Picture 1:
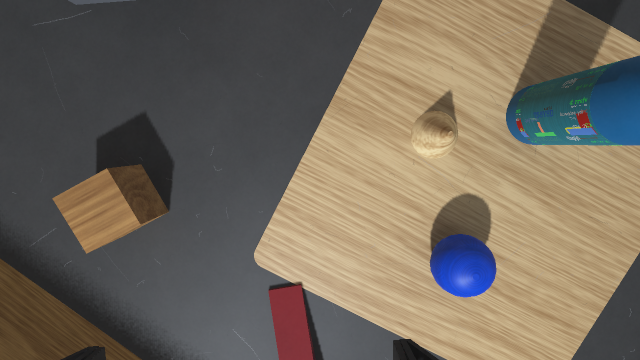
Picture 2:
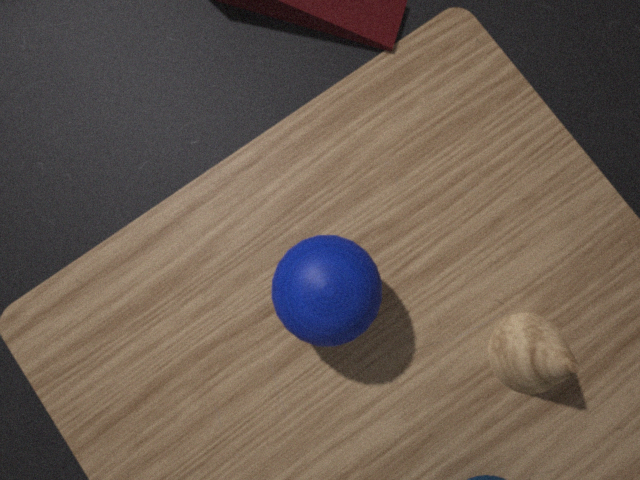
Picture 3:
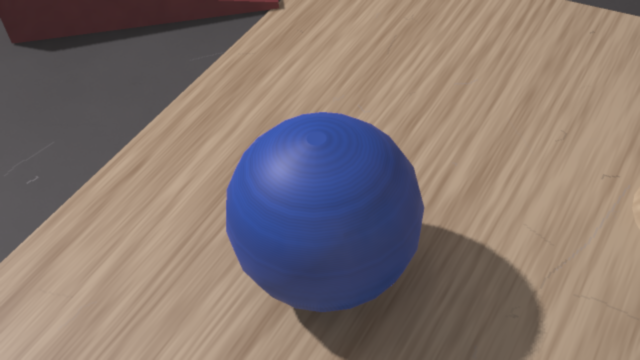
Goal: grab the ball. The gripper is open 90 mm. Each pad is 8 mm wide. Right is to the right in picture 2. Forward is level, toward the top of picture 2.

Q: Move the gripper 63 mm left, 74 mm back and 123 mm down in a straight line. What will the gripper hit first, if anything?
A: Nothing
